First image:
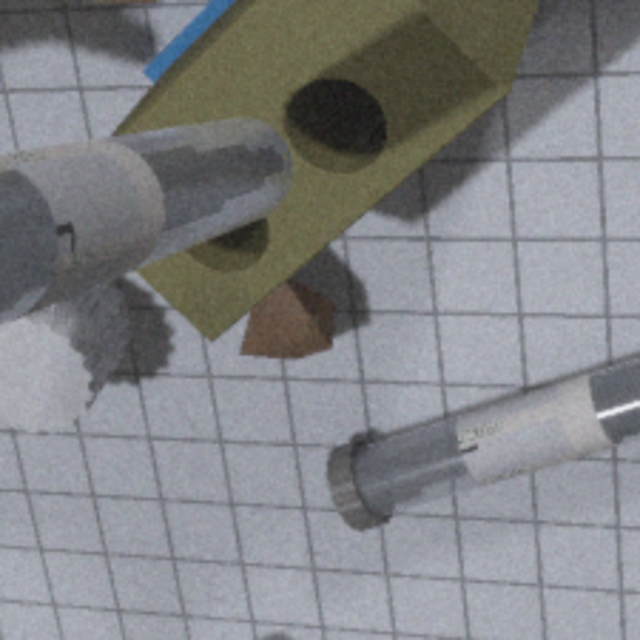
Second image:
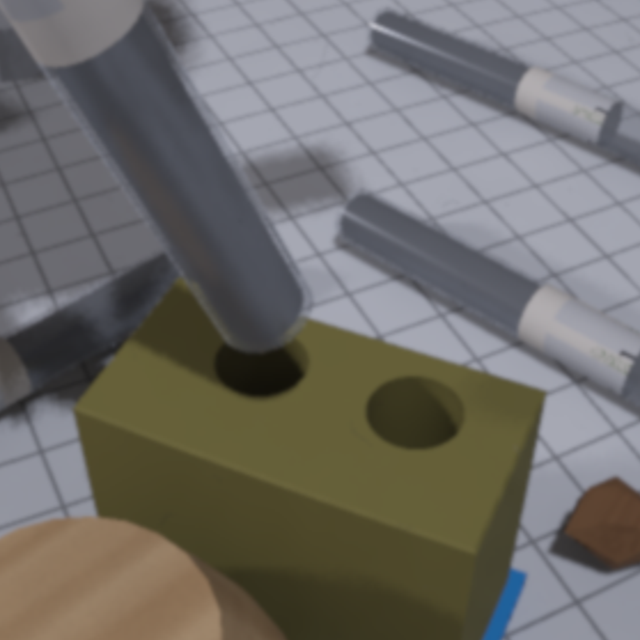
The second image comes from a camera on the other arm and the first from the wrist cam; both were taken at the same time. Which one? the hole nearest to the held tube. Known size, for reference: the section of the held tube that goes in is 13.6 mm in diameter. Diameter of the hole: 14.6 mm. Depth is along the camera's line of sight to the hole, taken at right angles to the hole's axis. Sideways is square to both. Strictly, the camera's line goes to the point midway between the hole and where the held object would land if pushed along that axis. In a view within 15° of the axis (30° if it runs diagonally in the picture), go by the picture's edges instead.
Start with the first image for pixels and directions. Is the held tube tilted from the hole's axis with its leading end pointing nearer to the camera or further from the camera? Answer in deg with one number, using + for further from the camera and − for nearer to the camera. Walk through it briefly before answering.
Leading end at [244, 169]
50 mm back along its center line: [109, 206]
If it were straight, that would be at [112, 378]
The difference has a component of 126.0 px nearer to the camera
At about 7.98 px/mm, that's 126.0 / 7.98 = 15.8 mm
Its back end leans asin(15.8 / 50) = 18° that way, so its leading end points further from the camera
Answer: 18

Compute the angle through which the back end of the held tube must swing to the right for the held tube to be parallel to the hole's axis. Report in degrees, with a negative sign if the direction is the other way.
10

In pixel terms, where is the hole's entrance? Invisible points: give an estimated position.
[335, 126]

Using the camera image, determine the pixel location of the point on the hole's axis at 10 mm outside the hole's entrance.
[319, 156]

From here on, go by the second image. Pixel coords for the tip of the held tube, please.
[268, 315]

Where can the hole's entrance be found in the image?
[261, 362]

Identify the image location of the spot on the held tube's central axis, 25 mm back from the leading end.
[193, 194]

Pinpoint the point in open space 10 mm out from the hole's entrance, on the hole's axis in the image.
[259, 314]

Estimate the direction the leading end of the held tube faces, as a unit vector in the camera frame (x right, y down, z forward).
[0.36, 0.62, 0.69]

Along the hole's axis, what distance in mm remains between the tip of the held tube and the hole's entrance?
17.4 mm

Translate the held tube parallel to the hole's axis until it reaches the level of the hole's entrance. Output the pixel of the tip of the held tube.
[272, 401]

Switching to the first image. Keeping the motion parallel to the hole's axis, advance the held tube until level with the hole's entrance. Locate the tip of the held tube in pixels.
[277, 115]

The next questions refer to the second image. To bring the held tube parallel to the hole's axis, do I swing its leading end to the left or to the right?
Left

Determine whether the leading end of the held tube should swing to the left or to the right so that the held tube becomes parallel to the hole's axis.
Left
